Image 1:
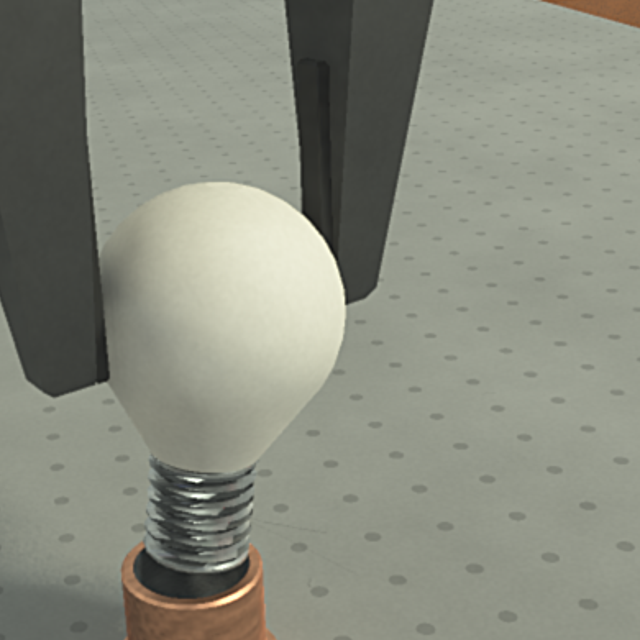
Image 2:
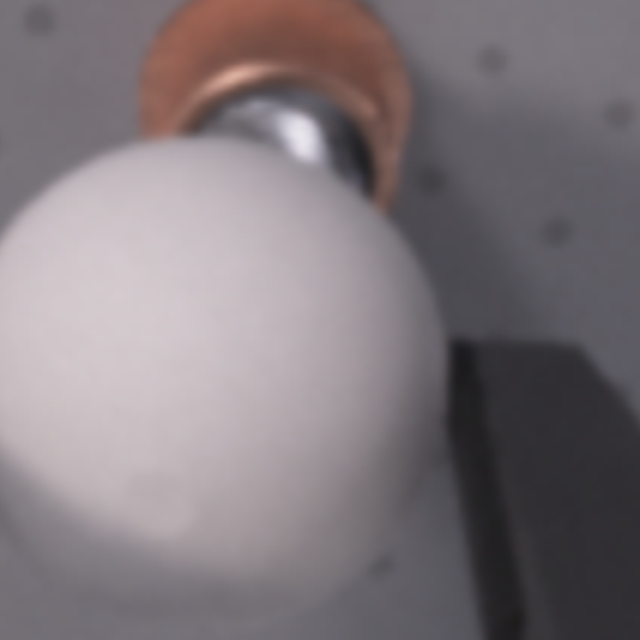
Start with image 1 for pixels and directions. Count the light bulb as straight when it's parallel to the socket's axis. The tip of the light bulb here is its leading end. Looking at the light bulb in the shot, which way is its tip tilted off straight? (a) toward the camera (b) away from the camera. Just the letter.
a
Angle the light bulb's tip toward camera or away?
away
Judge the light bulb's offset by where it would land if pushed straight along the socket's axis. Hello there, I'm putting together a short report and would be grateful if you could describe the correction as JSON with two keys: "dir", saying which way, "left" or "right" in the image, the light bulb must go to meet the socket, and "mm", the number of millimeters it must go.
{"dir": "left", "mm": 1}
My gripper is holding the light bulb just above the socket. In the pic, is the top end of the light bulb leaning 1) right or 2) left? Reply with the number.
1
